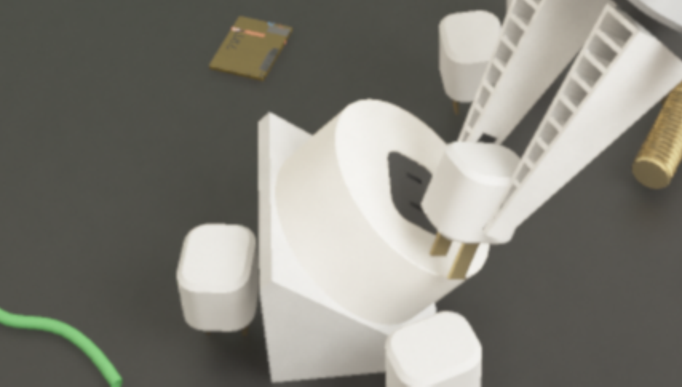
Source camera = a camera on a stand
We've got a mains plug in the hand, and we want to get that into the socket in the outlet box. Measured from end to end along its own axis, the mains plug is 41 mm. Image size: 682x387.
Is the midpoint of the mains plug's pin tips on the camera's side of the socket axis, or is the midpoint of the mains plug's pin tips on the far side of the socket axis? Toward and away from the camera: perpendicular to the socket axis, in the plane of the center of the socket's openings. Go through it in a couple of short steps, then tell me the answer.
Tip at [446, 267], socket at [415, 192]
Gap along the axis ≈ 3.3 mm
Pushed straight in, it lands at [439, 272]
Its miss has a component of 29.2 px towards the camera
Scale that way ≈ 1.6 px/mm
Offset = 29.2 / 1.6 = 18.2 mm
So: camera's side
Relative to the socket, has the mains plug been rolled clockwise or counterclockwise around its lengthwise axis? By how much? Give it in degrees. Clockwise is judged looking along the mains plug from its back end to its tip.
13° counterclockwise
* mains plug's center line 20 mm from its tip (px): [468, 216]
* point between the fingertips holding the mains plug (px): [471, 210]
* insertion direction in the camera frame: [-0.70, 0.58, 0.41]
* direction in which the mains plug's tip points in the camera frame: [-0.36, 0.88, 0.31]
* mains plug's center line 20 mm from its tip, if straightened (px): [489, 235]
